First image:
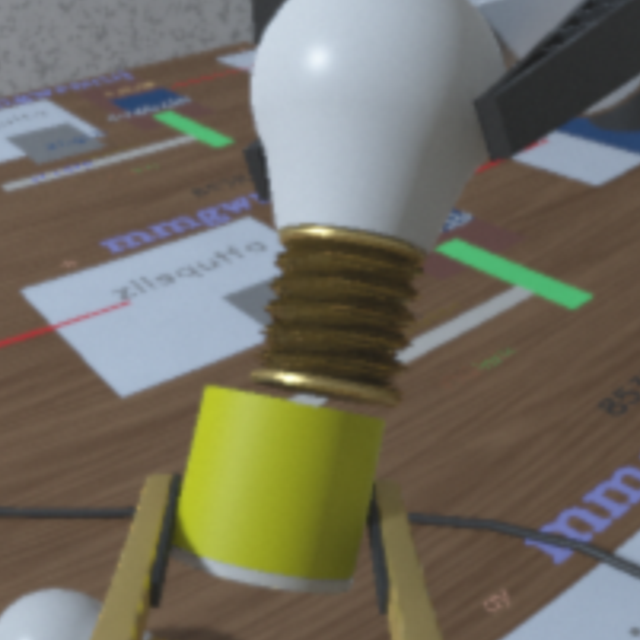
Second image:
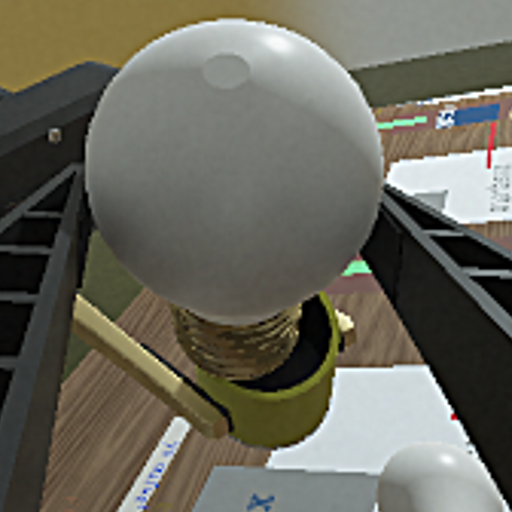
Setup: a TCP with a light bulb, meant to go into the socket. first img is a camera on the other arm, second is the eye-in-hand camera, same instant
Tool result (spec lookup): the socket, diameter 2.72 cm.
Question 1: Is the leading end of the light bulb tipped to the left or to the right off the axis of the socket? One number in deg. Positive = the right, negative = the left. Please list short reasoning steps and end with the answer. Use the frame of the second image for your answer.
Leading end at [235, 321]
50 mm back along its center line: [230, 183]
If it were straight, that would be at [225, 182]
The difference has a component of 4.6 px to the right
At about 6.31 px/mm, that's 4.6 / 6.31 = 0.7 mm
Its rear end leans asin(0.7 / 50) = 1° that way, so its leading end points to the left
Final answer: -1

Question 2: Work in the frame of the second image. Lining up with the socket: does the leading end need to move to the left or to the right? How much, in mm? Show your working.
Leading end at [235, 321], socket at [263, 326]
Gap along the axis ≈ 2.4 mm
Pushed straight in, it lands at [235, 326]
Its miss has a component of 27.1 px to the left
Scale that way ≈ 4.94 px/mm
Offset = 27.1 / 4.94 = 5.5 mm
Final answer: 5.5 mm right
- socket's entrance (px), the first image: [295, 404]
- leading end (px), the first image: [325, 395]
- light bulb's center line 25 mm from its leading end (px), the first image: [351, 250]
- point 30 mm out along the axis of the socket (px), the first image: [329, 235]
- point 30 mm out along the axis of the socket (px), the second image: [261, 252]
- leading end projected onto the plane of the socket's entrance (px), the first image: [322, 409]
